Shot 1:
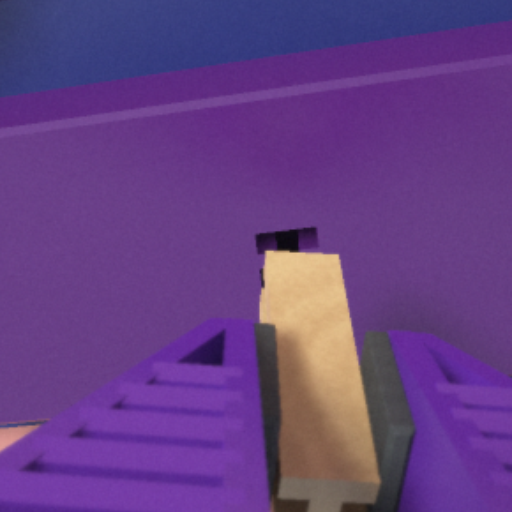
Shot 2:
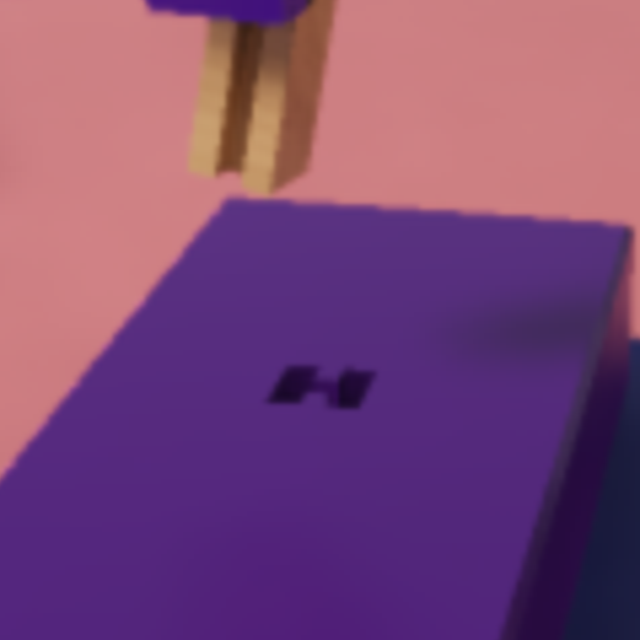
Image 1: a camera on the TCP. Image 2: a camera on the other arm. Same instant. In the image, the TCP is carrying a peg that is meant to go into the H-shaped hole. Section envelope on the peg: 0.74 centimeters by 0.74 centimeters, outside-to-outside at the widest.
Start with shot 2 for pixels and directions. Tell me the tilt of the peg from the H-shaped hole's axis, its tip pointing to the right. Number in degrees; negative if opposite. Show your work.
Tip at [248, 170]
10 mm back along its center line: [266, 55]
If it were straight, that would be at [244, 52]
The difference has a component of 21.5 px to the right
At about 12.63 px/mm, that's 21.5 / 12.63 = 1.7 mm
Its back end leans asin(1.7 / 10) = 10° that way, so its tip points to the left
Final answer: -10

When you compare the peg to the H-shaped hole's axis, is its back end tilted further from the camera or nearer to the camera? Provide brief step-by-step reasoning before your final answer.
Tip at [248, 170]
10 mm back along its center line: [266, 55]
If it were straight, that would be at [244, 52]
The difference has a component of 1.6 px nearer to the camera
At about 3.33 px/mm, that's 1.6 / 3.33 = 0.5 mm
Its back end leans asin(0.5 / 10) = 3° that way, so its tip points further from the camera
Final answer: Nearer

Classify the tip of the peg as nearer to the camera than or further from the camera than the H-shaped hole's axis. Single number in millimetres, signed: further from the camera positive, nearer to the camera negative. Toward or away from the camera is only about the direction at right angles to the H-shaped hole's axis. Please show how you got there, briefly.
Shot 2: tip at [248, 170], H-shaped hole at [322, 386]
Shot 1: tip at [297, 281], H-shaped hole at [289, 258]
Let g be the gap along the axis, d the offset away from shot 2's camera, and s the offset to the right in shot 2
s ≈ -5.6 mm
In shot 2 it looks 17.6 mm out along the axis: 0.91 g + 0.41 d + 0.01 s = 17.6
In shot 1 it looks 0.7 mm across the axis (right is positive): 0.97 d + 0.26 s = 0.7
Solving: g = 18.4 mm, d = 2.2 mm
Final answer: 2.2

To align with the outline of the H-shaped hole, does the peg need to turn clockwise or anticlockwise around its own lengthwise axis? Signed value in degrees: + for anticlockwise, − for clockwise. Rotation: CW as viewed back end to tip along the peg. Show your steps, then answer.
Across its tip, its midline runs from [208, 158] to [288, 183]
Matched to the H-shaped hole, that would run from [205, 160] to [292, 180]
So it's rolled about 12° clockwise
Final answer: 12
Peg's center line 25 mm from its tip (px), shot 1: [318, 465]
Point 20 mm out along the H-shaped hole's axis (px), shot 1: [297, 338]
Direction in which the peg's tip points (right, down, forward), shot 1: [0.04, -0.62, 0.79]
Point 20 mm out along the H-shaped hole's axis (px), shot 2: [317, 159]
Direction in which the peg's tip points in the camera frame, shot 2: [-0.15, 0.84, 0.53]
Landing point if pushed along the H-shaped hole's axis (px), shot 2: [255, 377]
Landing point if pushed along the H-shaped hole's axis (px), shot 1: [289, 214]
